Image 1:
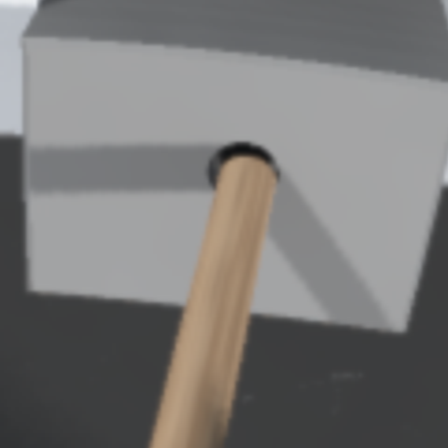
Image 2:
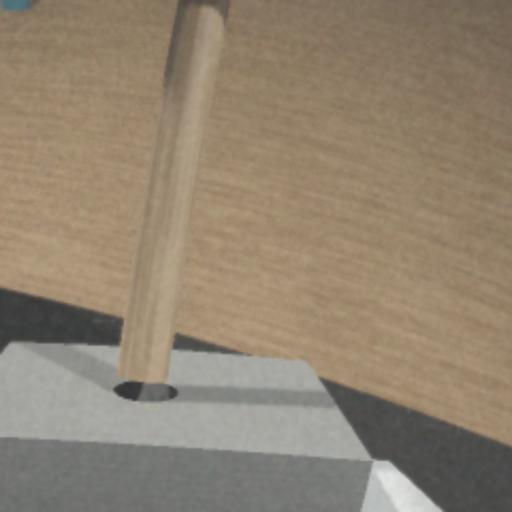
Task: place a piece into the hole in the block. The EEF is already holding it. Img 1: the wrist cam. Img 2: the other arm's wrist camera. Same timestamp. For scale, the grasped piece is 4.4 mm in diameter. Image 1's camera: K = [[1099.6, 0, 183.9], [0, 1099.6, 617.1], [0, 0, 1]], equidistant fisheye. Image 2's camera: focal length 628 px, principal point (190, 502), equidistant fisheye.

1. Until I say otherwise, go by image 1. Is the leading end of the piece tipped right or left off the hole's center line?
right

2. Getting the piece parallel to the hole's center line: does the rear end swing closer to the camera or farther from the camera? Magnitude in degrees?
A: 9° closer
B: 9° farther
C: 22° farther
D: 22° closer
A

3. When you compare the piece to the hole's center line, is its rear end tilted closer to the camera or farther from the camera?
farther
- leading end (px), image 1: (247, 178)
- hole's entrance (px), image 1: (243, 172)
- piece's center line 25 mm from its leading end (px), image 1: (191, 425)
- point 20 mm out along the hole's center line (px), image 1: (227, 327)
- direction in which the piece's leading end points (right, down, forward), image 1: [0.18, -0.87, 0.46]
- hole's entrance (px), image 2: (145, 390)
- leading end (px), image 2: (142, 377)
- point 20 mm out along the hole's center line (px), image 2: (162, 154)
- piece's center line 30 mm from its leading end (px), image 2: (197, 38)
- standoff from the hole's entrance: 1.3 mm
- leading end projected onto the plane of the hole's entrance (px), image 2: (141, 391)
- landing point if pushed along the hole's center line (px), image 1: (248, 170)
